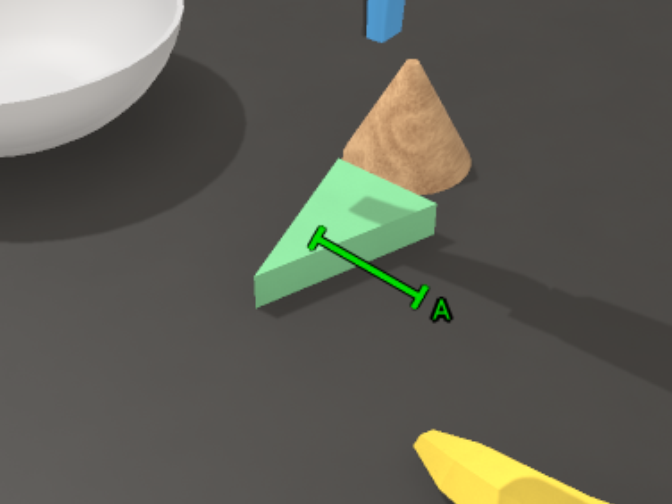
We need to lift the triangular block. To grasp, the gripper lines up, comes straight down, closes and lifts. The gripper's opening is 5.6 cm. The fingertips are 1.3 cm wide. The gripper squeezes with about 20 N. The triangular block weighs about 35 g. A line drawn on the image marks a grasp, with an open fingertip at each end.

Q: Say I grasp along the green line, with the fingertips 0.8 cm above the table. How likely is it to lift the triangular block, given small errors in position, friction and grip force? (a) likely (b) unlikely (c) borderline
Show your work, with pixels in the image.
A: Open fingertips: [316, 238] and [419, 297]
Way in: a finger hits the triangular block at [325, 215].
Answer: b
